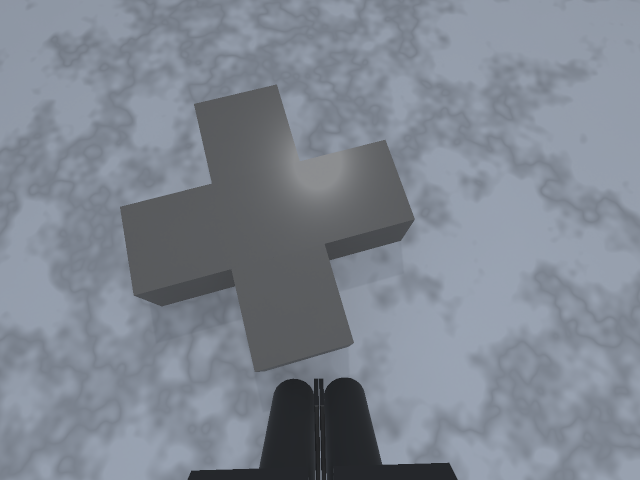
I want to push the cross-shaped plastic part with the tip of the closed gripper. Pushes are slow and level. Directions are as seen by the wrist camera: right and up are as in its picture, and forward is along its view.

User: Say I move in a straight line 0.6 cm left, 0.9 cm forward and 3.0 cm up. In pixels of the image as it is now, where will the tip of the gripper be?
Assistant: [301, 309]

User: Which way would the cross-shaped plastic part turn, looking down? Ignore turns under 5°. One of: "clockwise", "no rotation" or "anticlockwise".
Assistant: no rotation
